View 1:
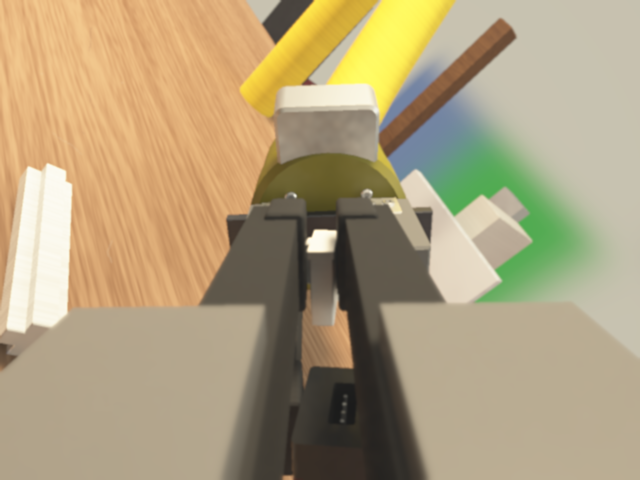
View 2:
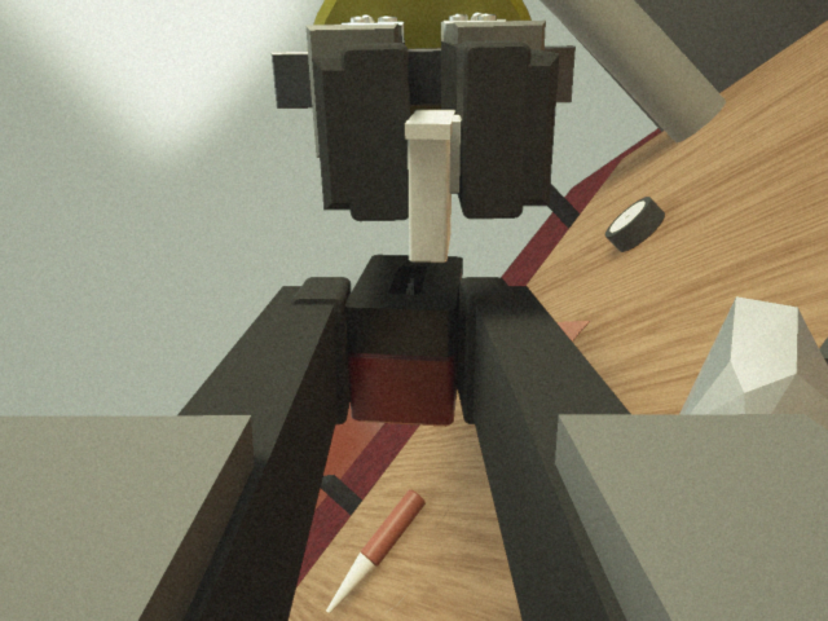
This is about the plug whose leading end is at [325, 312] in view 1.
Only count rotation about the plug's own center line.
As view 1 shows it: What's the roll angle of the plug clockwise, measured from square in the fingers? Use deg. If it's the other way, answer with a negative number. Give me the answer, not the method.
+5

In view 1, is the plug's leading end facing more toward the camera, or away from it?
Away
